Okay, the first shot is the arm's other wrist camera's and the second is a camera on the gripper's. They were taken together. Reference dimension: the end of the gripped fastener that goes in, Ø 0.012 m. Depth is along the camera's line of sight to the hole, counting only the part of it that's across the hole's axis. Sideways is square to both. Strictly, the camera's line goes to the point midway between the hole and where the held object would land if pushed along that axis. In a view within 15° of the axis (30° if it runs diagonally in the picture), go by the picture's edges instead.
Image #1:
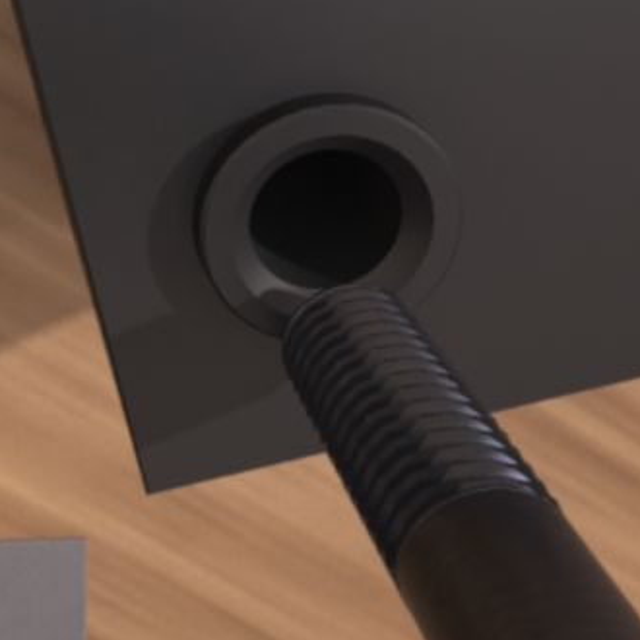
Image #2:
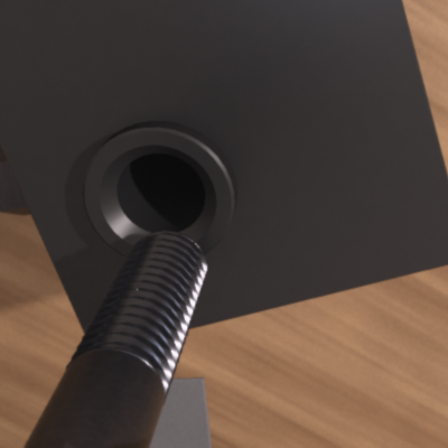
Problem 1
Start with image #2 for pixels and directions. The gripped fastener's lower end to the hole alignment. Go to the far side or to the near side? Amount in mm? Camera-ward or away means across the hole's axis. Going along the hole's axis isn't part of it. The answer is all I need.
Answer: near side, 7.5 mm
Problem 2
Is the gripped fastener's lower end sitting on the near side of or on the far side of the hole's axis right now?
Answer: far side
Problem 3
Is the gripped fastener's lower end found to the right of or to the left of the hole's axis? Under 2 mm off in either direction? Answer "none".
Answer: right
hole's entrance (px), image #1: (332, 230)
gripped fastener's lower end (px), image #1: (347, 342)
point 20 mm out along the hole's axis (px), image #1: (416, 346)
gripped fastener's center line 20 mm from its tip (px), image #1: (434, 479)
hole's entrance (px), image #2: (158, 200)
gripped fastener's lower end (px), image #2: (168, 264)
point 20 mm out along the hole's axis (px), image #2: (121, 267)
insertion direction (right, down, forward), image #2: [0.00, -0.32, 0.95]
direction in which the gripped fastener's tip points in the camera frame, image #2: [0.00, -0.32, 0.95]
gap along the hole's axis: 2.6 mm
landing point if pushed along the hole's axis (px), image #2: (172, 256)
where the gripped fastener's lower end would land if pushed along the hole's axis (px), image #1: (338, 327)
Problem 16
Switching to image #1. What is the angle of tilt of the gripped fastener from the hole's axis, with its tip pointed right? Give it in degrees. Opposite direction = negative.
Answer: 0
